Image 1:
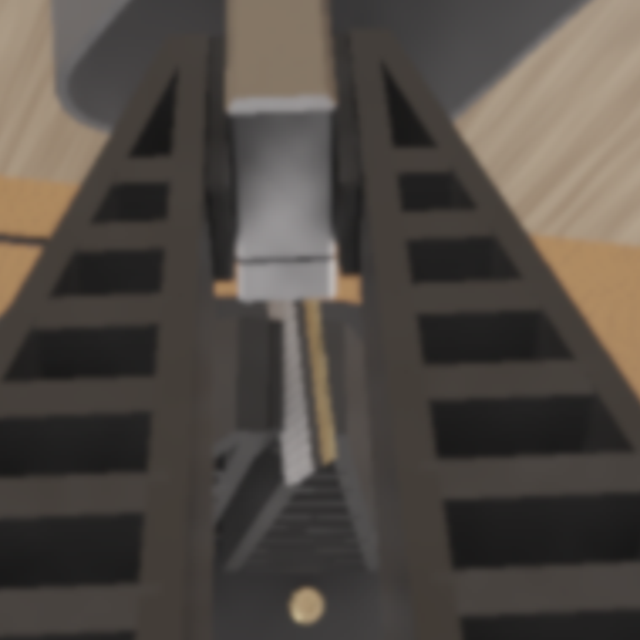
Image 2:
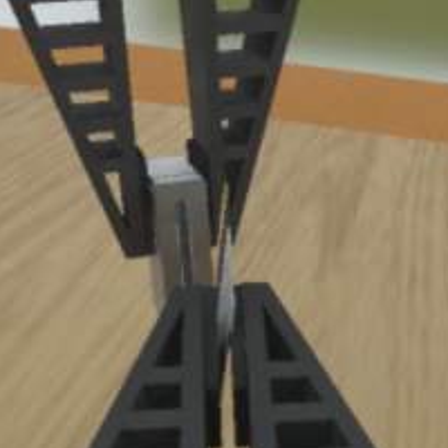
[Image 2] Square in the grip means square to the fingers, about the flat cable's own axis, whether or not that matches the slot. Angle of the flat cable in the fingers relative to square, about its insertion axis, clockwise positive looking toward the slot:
+7°
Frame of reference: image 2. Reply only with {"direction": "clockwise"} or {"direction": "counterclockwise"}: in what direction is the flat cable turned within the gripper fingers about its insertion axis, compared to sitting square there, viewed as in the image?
{"direction": "clockwise"}
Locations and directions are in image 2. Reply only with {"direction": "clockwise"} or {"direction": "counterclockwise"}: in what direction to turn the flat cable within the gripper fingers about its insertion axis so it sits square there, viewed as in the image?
{"direction": "counterclockwise"}
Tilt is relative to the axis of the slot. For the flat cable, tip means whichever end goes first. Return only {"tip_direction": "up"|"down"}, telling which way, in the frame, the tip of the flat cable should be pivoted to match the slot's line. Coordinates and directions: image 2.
{"tip_direction": "down"}
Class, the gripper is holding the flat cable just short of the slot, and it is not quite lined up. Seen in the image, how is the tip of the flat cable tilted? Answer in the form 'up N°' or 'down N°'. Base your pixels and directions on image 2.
up 25°
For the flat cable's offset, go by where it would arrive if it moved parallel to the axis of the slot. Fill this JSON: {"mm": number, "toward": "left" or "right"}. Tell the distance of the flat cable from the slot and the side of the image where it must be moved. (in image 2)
{"mm": 3, "toward": "left"}
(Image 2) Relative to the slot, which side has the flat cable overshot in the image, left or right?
Right
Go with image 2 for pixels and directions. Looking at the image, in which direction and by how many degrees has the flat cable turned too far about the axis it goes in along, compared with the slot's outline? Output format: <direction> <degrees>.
clockwise 7
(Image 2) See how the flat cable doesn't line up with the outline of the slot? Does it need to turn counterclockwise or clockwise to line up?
counterclockwise
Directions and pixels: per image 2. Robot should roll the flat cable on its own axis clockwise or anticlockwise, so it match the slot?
anticlockwise
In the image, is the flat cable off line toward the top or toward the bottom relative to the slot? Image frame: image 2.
Toward the top
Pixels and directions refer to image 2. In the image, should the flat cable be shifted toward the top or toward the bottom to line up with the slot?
Toward the bottom
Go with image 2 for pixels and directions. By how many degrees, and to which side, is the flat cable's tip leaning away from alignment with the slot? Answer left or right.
9 degrees, right
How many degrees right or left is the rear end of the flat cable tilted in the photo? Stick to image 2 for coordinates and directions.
9° left.
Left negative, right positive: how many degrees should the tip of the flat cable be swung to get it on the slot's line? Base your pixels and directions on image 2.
-9°
